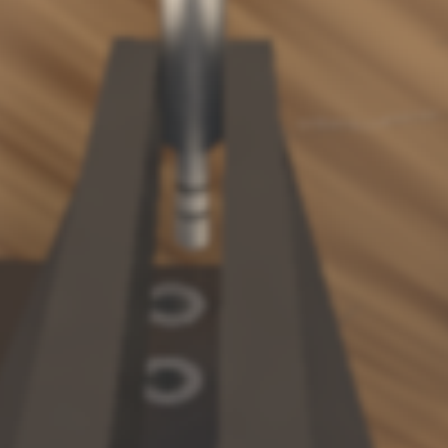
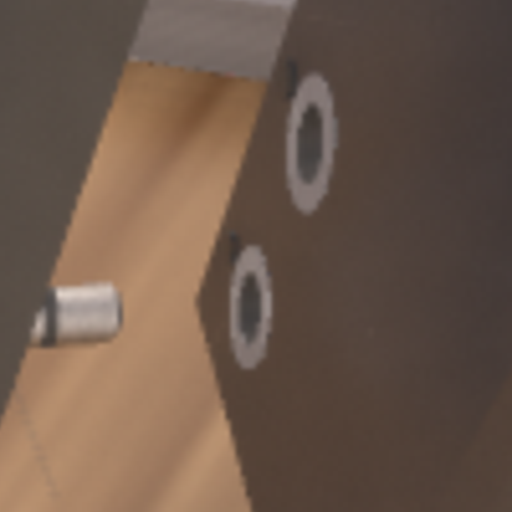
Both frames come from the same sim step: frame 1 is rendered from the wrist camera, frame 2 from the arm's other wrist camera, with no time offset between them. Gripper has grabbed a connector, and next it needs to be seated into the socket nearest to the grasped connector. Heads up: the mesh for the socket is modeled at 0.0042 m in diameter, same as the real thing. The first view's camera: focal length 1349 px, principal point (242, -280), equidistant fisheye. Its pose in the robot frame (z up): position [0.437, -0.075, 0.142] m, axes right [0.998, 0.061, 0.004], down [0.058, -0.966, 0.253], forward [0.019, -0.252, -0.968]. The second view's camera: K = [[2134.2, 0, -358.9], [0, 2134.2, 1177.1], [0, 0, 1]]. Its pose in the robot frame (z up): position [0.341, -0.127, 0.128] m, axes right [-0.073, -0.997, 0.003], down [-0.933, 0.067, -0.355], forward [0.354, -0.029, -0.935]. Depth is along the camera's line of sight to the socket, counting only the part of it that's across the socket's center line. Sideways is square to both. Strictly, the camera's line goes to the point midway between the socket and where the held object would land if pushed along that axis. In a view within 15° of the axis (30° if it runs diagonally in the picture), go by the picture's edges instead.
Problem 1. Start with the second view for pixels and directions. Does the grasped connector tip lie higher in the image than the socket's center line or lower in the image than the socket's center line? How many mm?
0.5 mm higher
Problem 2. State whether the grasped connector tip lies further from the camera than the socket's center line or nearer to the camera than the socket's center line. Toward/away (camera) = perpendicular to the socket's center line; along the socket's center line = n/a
further
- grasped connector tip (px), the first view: (191, 242)
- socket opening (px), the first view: (171, 304)
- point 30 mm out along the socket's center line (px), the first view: (168, 72)
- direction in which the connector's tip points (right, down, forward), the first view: [-0.02, 0.96, 0.27]
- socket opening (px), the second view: (250, 308)
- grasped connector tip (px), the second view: (117, 313)
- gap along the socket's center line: 7.6 mm
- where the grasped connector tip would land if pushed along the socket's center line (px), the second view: (234, 302)
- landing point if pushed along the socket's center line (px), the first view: (192, 295)
